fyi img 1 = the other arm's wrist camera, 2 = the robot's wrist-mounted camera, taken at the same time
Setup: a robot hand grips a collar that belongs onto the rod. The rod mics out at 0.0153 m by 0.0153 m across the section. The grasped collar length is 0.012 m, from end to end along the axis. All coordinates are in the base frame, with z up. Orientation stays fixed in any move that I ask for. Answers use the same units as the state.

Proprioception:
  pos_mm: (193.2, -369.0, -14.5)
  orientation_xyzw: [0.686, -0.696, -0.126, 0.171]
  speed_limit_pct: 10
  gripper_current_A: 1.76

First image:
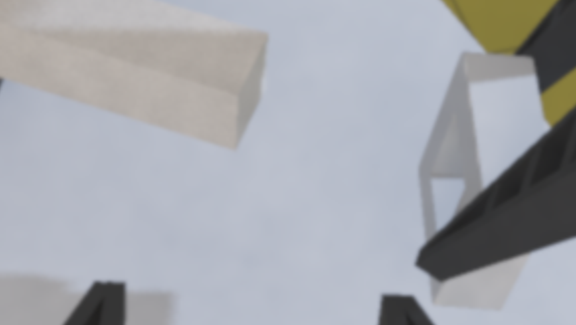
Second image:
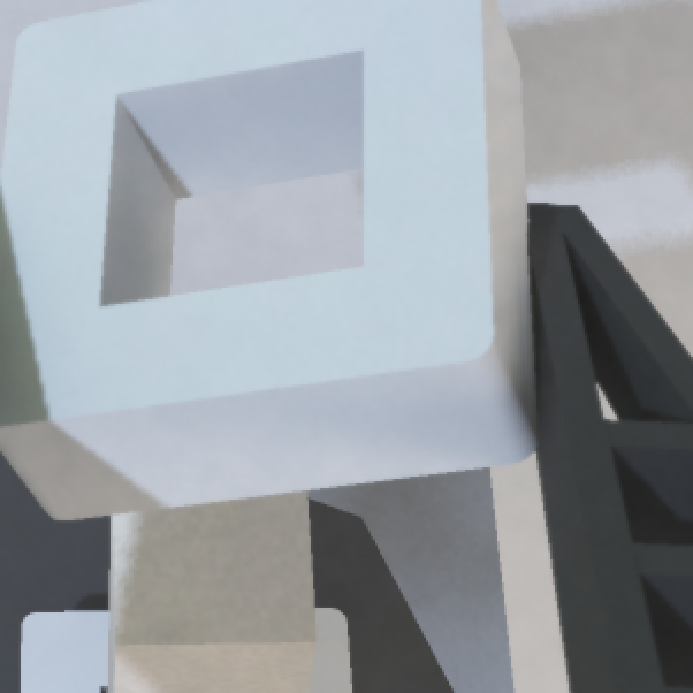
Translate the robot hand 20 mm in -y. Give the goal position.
(193.2, -389.0, -14.5)
